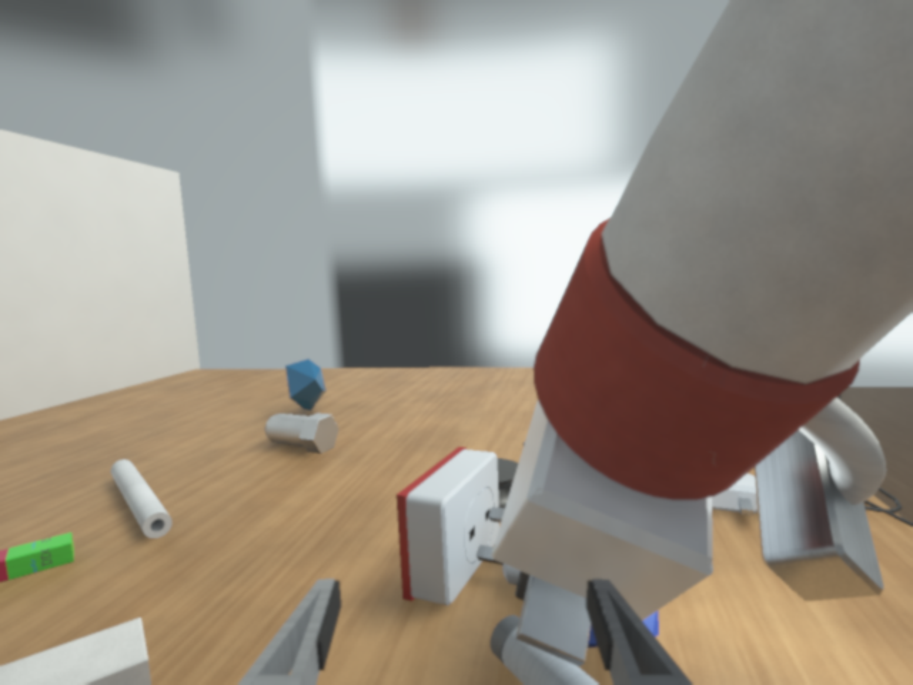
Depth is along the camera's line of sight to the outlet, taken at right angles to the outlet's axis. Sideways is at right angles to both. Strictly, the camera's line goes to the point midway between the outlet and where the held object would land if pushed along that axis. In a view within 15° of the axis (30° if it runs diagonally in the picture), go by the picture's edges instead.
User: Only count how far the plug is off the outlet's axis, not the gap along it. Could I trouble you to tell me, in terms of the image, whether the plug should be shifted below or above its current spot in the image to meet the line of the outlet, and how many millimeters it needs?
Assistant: Above, 3.8 mm

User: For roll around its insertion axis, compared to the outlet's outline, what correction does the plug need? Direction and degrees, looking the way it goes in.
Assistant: Clockwise 32.6°

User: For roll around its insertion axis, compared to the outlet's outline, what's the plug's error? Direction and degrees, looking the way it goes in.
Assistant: Counterclockwise 32.6°

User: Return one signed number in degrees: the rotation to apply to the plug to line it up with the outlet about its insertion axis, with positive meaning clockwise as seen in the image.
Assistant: 32.6
